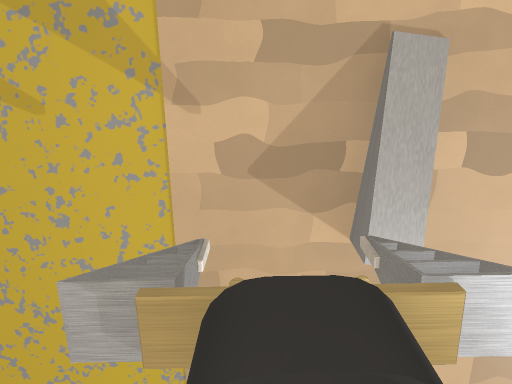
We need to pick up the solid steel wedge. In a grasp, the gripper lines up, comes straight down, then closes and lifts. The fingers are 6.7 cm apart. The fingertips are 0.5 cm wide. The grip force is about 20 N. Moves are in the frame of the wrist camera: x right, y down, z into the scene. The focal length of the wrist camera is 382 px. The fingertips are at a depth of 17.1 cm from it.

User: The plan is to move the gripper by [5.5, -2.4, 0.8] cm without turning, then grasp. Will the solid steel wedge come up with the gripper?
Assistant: No

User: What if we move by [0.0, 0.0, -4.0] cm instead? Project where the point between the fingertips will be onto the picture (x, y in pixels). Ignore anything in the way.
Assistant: [293, 257]

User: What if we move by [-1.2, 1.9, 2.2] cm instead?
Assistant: [257, 274]
